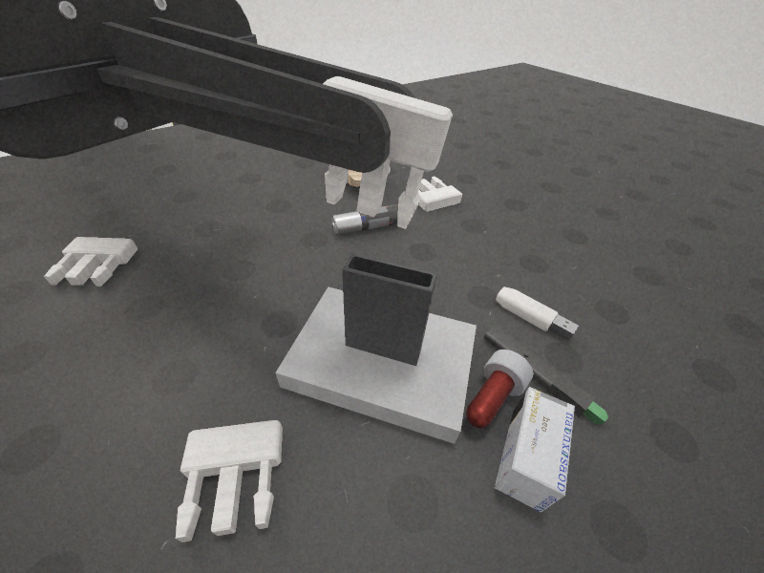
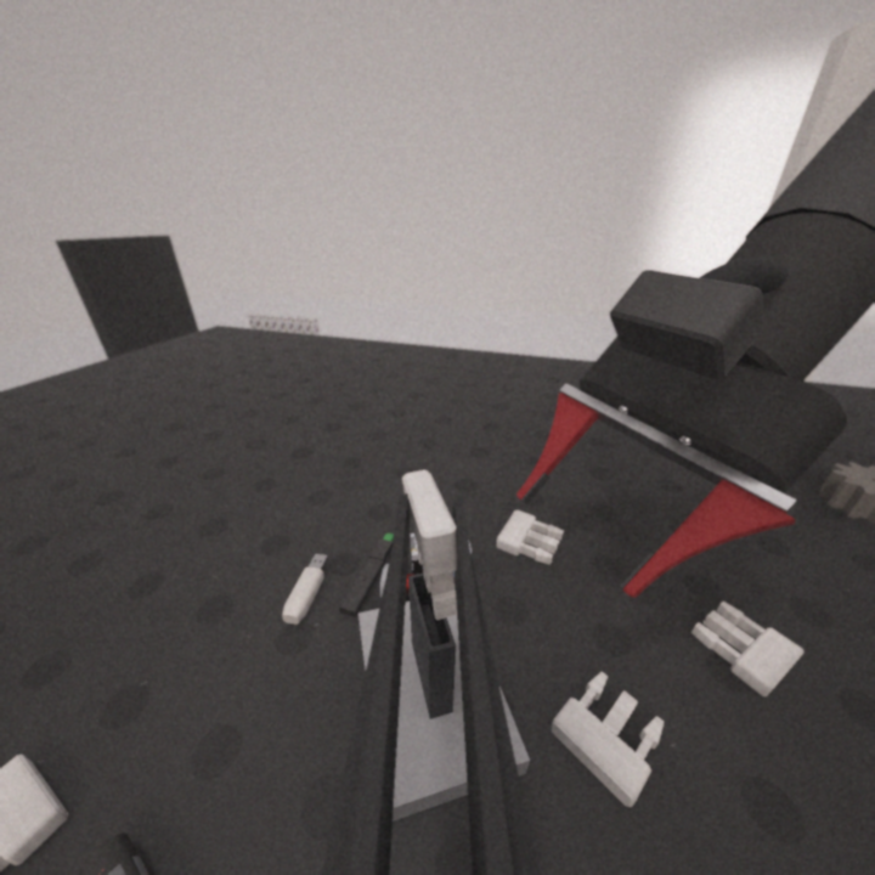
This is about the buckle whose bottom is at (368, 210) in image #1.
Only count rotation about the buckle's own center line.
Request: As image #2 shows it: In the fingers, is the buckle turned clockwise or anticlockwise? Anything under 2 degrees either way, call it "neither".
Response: Anticlockwise

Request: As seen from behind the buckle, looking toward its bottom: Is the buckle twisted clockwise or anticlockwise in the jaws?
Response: Anticlockwise
